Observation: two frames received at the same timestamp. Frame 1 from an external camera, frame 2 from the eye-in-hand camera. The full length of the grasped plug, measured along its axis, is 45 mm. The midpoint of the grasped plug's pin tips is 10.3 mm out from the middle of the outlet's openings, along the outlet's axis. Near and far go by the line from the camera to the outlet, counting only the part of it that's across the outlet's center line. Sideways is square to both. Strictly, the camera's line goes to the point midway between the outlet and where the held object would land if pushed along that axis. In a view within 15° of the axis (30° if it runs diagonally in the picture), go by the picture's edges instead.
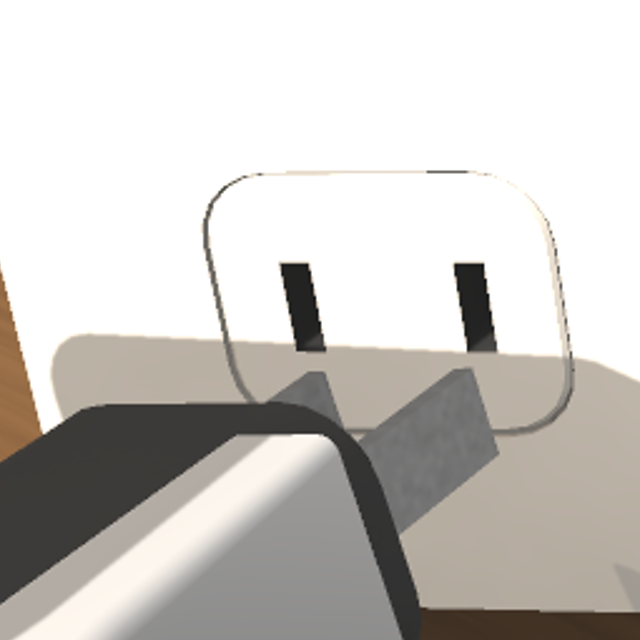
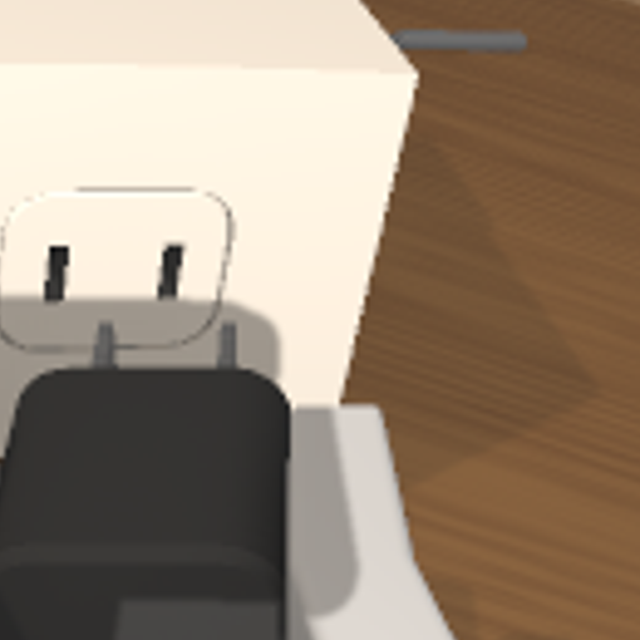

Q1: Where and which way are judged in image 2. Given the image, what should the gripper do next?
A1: Tilt the grasped plug's tail end 15.8° right and 8.8° away from the camera, pivoting on its leading end. Roll it 10.4° clockwise, as seen from its tail end. Shift the grasped plug 2.6 mm left and 4.0 mm toward the camera. Then push it straight in.
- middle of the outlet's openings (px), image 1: [388, 307]
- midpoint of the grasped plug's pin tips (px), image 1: [405, 410]
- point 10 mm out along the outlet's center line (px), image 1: [343, 374]
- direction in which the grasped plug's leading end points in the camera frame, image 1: [0.47, -0.46, 0.75]
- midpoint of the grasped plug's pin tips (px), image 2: [168, 345]
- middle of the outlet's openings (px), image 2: [113, 273]
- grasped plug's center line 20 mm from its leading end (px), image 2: [153, 458]
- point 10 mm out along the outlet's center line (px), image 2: [133, 325]
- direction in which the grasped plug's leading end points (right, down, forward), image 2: [0.00, -0.61, 0.79]
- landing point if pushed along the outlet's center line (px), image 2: [147, 291]
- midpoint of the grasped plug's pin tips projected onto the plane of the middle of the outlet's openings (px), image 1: [449, 339]
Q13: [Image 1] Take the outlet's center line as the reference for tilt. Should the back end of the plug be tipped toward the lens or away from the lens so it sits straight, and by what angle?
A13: Toward the lens, 10.3°
